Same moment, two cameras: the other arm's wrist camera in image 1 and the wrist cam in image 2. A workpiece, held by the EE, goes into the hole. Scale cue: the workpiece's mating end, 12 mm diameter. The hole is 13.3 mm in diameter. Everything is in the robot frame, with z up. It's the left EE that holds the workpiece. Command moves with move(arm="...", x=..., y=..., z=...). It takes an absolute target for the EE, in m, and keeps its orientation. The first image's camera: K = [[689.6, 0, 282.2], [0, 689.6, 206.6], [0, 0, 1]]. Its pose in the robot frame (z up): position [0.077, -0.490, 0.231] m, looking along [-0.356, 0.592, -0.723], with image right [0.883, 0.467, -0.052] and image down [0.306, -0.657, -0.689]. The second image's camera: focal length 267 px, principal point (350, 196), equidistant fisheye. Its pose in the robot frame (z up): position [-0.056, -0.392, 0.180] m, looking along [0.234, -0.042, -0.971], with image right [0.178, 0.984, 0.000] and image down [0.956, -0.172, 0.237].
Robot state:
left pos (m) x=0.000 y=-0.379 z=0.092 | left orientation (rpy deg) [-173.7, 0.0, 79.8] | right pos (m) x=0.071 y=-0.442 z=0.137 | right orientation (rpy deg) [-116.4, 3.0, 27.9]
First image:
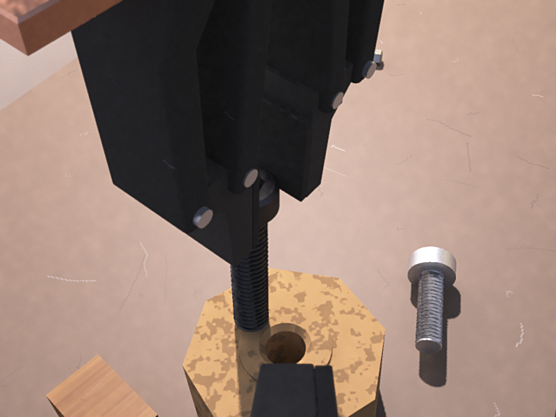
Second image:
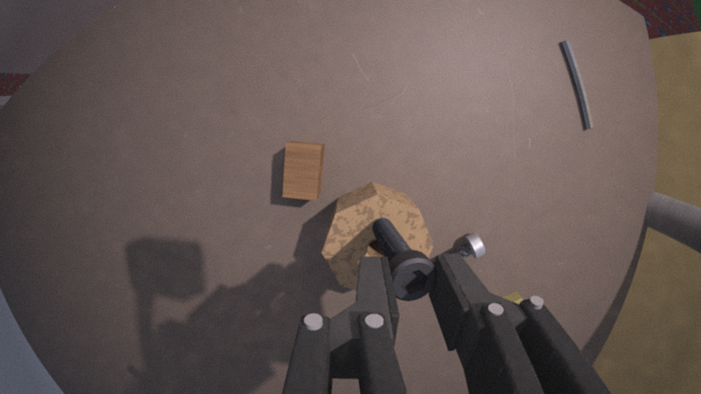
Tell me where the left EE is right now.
x=0.000 y=-0.379 z=0.092

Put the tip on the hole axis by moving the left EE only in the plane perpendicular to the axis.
move(arm="left", x=0.015, y=-0.383, z=0.092)
